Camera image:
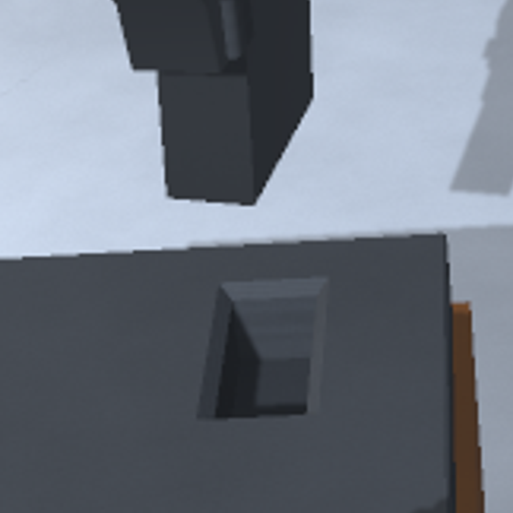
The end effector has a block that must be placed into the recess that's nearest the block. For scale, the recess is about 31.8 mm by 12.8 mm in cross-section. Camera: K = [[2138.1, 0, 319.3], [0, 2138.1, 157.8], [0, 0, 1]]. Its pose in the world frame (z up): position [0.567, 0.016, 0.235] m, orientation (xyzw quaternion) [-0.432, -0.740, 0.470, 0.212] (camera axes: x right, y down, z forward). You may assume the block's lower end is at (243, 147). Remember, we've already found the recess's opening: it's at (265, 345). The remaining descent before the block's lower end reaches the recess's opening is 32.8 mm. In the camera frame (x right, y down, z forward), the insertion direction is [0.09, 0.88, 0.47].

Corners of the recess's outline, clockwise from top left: (230, 289), (315, 284), (304, 406), (211, 411)
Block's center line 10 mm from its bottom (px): (239, 81)
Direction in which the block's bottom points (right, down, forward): [0.04, 0.88, 0.48]
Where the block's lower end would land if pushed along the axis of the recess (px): (268, 349)
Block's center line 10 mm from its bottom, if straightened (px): (234, 81)
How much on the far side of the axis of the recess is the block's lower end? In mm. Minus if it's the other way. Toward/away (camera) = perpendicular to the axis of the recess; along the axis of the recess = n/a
-1.3
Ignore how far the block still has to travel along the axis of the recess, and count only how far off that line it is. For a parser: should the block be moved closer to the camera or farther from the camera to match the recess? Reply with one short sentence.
It should be moved farther from the camera.
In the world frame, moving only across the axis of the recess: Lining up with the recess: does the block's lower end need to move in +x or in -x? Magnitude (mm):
-x, 0.9 mm
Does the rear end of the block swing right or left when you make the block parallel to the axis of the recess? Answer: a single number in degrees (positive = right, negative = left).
-3
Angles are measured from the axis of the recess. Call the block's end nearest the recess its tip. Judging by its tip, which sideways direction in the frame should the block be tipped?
Right
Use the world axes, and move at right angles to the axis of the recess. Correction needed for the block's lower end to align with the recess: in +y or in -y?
-y
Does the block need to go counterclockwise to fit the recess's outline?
Yes
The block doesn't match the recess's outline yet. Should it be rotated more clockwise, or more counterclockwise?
It should be rotated more counterclockwise.
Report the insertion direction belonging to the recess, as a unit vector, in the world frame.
[0.00, 0.00, -1.00]
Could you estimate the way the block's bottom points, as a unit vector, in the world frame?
[0.02, -0.05, -1.00]
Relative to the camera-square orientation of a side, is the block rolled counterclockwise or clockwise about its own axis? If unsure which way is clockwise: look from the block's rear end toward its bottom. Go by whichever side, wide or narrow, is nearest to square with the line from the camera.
Clockwise
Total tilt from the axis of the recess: 3 degrees
